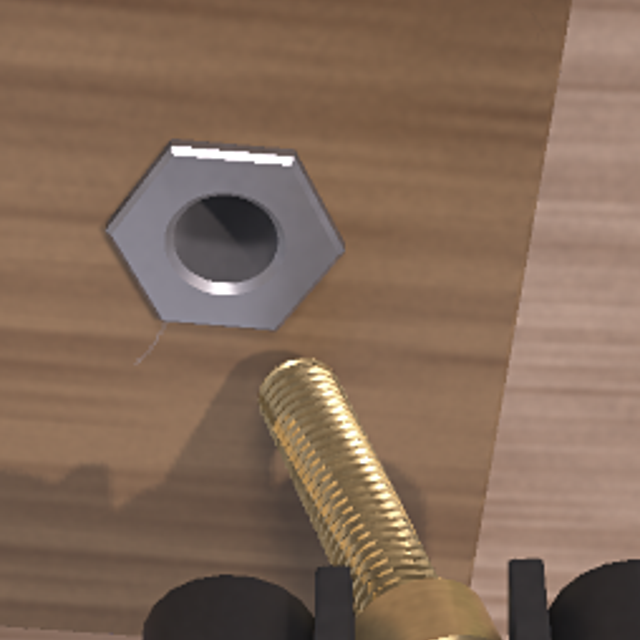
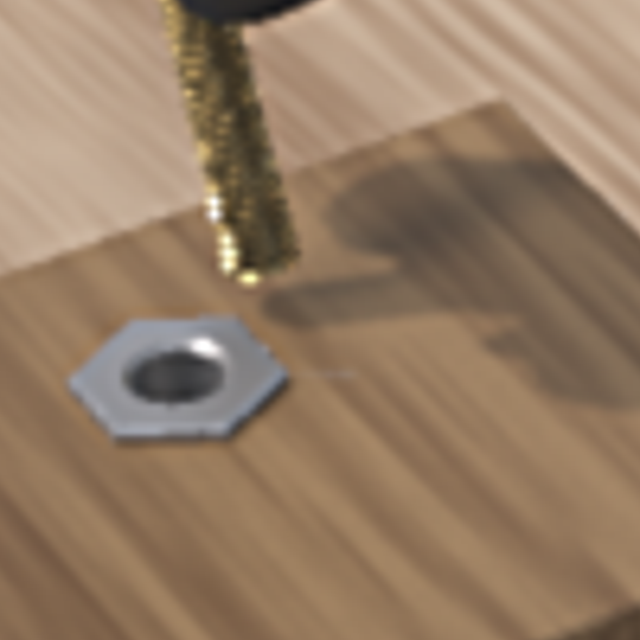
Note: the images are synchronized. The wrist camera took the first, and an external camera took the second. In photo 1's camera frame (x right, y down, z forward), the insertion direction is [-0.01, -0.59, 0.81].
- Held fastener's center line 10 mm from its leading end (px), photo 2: x=232, y=142
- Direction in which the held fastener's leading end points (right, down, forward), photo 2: [0.24, 0.96, 0.18]
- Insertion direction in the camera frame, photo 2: [0.09, 0.90, 0.43]
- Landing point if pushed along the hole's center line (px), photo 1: x=297, y=373
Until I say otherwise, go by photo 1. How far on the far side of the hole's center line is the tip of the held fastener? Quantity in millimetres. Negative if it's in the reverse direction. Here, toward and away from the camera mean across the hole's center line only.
11
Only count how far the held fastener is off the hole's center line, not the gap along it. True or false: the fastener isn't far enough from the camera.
False
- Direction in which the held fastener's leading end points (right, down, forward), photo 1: [-0.30, -0.57, 0.76]
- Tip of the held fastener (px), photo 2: x=264, y=266
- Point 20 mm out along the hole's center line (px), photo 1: x=210, y=420
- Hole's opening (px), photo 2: x=177, y=371
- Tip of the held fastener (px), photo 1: x=296, y=390
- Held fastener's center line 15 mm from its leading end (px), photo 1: x=359, y=520
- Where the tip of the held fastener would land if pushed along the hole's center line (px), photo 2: x=266, y=288
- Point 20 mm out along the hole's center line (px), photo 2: x=152, y=145
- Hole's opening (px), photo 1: x=225, y=244
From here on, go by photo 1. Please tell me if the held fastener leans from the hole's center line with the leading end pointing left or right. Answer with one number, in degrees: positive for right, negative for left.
-17
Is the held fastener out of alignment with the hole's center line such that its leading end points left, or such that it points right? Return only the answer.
Left
